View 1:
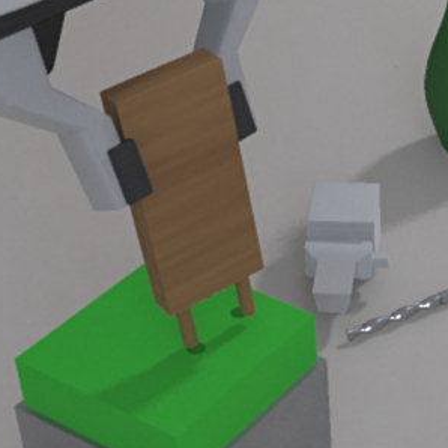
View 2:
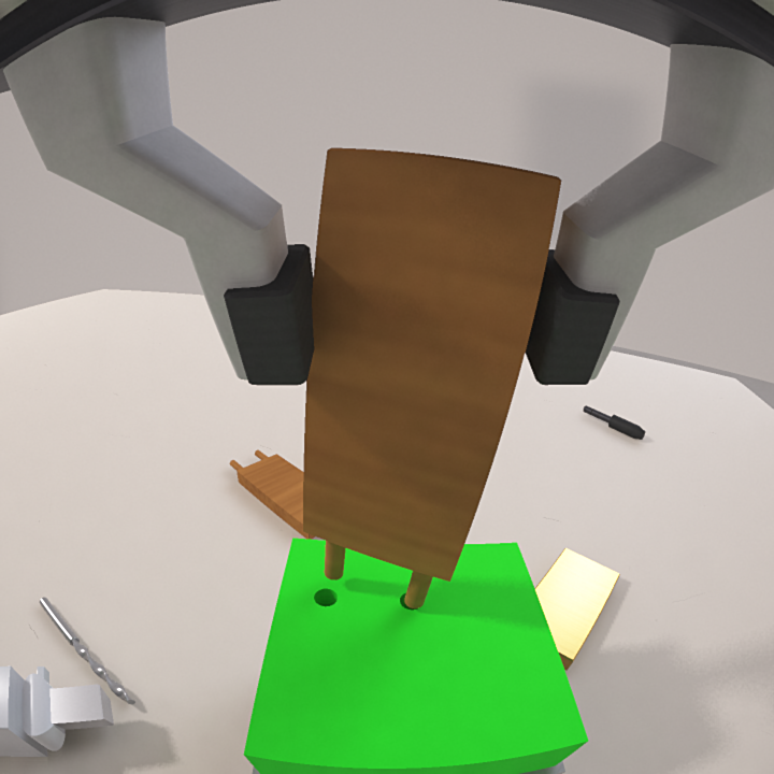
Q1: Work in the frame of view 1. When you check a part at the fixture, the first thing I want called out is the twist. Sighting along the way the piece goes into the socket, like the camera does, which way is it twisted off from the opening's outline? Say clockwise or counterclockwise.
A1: clockwise

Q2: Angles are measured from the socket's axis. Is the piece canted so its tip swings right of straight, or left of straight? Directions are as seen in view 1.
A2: Right

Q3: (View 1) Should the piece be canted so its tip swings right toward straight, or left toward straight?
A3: Left

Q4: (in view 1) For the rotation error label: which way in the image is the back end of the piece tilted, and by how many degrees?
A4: Left, 5°

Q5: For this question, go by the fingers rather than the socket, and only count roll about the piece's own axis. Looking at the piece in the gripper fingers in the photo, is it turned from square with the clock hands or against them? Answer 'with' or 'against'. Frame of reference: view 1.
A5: with

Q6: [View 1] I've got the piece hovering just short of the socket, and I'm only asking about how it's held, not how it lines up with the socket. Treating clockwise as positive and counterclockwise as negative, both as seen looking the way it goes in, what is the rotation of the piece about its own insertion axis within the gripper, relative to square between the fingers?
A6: 18°

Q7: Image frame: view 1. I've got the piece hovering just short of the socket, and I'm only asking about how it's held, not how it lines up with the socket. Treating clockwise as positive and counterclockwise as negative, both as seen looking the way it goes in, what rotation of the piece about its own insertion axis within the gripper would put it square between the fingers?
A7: -18°

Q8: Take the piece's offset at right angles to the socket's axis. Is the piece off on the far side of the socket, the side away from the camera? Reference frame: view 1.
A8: No

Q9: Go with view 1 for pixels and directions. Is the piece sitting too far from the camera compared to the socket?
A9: No

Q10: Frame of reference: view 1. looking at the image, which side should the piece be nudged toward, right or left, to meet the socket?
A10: left

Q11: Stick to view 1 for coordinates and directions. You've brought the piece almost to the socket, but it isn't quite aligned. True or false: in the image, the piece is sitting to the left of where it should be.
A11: False

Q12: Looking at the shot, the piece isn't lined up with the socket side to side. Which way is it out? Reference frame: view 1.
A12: Right
